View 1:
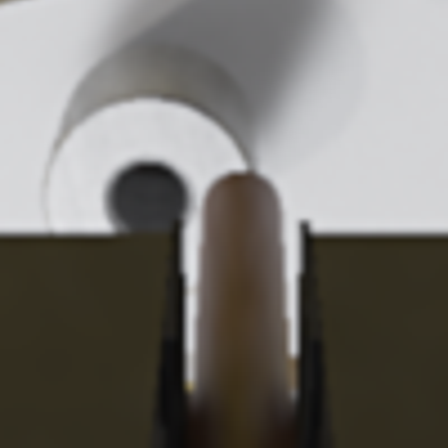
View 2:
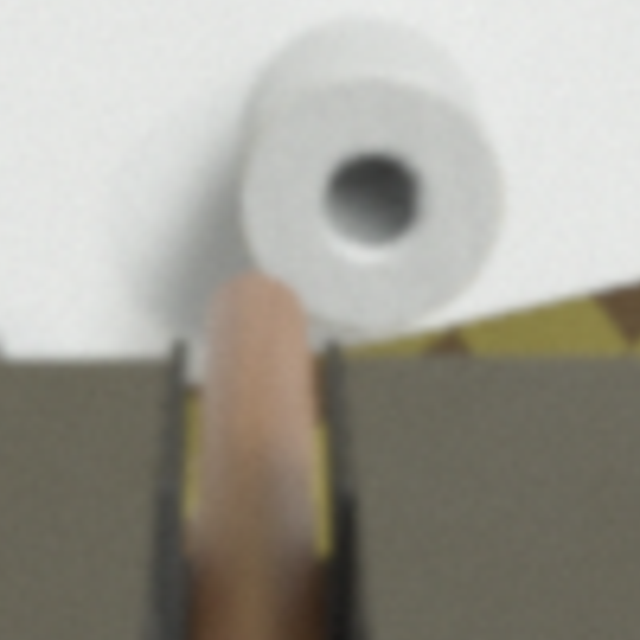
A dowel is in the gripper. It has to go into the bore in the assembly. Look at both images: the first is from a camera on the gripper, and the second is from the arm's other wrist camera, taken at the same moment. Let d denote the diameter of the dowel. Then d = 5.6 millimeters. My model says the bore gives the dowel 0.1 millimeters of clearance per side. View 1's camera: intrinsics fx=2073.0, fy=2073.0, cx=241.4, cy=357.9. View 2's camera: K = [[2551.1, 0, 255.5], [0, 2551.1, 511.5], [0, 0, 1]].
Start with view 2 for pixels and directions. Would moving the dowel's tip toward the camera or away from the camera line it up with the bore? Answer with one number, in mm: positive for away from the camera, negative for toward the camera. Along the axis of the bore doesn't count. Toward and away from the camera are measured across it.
-3
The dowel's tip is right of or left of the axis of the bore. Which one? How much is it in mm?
Left, 7 mm
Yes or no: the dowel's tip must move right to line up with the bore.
Yes
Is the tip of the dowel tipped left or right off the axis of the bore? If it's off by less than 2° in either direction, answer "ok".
ok
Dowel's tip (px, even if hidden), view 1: (241, 206)
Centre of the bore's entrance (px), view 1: (149, 200)
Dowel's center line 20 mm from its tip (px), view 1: (241, 309)
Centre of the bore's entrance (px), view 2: (371, 204)
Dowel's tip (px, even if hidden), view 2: (256, 319)
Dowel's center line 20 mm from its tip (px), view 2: (256, 444)
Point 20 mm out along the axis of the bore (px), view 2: (387, 304)
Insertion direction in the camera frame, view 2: [0.00, -0.37, 0.93]
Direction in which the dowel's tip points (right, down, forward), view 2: [0.00, -0.37, 0.93]
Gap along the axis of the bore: 12 mm
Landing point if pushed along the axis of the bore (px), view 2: (256, 258)
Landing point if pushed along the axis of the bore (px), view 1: (241, 157)
